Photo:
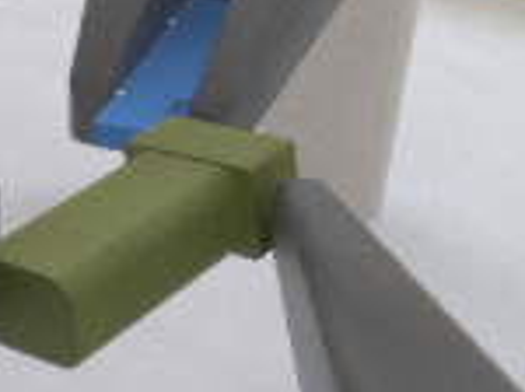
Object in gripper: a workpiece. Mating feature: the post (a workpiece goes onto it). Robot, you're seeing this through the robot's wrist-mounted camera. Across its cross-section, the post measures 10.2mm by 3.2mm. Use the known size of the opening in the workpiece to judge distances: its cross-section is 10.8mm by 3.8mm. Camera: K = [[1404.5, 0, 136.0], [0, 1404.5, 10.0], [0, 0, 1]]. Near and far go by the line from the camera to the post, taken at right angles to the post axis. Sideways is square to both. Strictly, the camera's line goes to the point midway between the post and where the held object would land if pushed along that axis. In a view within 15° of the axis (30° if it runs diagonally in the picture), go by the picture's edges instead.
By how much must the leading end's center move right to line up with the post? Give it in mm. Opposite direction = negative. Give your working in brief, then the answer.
Leading end at x=235, y=169, post at x=134, y=140
Gap along the axis ≈ 4.3 mm
Pushed straight on, it lands at x=241, y=155
Its miss has a component of 100.3 px right
Scale that way ≈ 8.53 px/mm
Offset = 100.3 / 8.53 = 11.8 mm
Answer: -11.8

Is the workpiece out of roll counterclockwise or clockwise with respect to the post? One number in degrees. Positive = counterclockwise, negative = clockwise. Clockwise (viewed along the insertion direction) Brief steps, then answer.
Across its leading end, its midline runs from x=229, y=125 to x=240, y=212
Matched to the post, that would run from x=236, y=127 to x=234, y=210
So it's rolled about 10° counterclockwise
Answer: +10

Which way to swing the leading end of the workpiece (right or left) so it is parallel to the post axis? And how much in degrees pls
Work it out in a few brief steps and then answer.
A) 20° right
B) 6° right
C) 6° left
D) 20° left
Leading end at x=235, y=169
30 mm back along its center line: x=54, y=289
If it were straight, that would be at x=177, y=290
The difference has a component of 106.7 px left
At about 10.41 px/mm, that's 106.7 / 10.41 = 10.2 mm
Its tail end leans asin(10.2 / 30) = 20° that way, so its leading end points right
Answer: D

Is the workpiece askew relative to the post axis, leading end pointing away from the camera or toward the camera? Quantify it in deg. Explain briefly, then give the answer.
Leading end at x=235, y=169
30 mm back along its center line: x=54, y=289
If it were straight, that would be at x=177, y=290
The difference has a component of 79.8 px away from the camera
At about 9.01 px/mm, that's 79.8 / 9.01 = 8.9 mm
Its tail end leans asin(8.9 / 30) = 17° that way, so its leading end points toward the camera
Answer: 17° toward

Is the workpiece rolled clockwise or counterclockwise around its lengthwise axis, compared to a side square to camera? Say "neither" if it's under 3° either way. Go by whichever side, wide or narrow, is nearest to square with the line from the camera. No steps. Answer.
clockwise

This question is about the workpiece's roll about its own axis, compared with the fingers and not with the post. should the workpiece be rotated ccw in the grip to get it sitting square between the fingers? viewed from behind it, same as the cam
no

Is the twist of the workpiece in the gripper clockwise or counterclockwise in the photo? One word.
counterclockwise
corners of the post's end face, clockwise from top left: x=93, y=122, x=177, y=134, x=175, y=159, x=92, y=147
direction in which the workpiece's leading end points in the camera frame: [0.64, -0.32, 0.70]
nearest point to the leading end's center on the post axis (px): x=125, y=154
